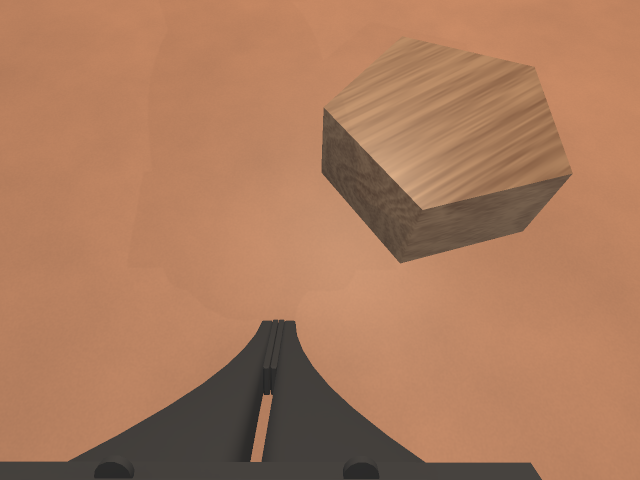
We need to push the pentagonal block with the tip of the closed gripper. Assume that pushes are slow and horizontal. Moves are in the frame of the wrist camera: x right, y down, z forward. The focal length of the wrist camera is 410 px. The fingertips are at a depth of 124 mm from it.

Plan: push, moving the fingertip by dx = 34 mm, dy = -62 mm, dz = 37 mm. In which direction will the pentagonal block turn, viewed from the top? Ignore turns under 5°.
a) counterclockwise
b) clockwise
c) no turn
b
